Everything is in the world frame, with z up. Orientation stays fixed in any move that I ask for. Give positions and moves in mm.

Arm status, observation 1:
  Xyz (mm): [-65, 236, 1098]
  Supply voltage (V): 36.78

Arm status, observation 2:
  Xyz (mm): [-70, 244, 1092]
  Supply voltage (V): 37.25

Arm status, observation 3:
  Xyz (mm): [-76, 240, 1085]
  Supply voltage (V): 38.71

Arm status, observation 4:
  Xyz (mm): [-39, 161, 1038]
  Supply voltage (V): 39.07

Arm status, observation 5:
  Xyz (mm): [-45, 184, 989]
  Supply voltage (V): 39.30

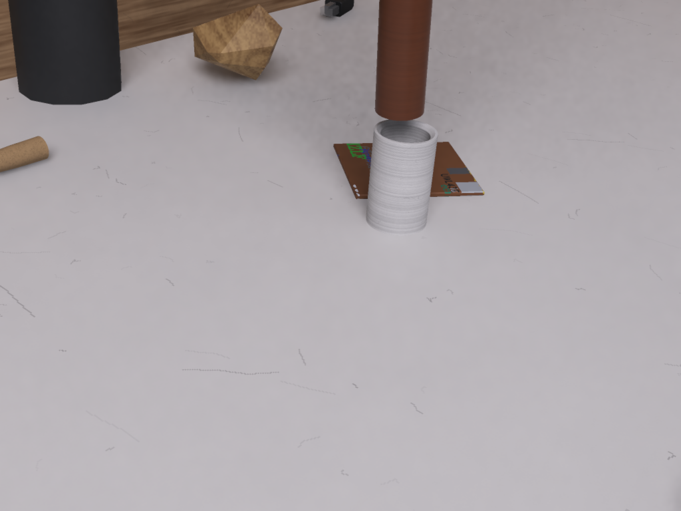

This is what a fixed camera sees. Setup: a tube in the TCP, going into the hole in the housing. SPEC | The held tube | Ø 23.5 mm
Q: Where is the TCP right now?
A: [-45, 184, 989]
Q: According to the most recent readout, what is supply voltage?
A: 39.30 V
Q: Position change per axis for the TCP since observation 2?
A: [25, -60, -103]
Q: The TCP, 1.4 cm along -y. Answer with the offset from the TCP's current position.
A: [0, -14, 0]
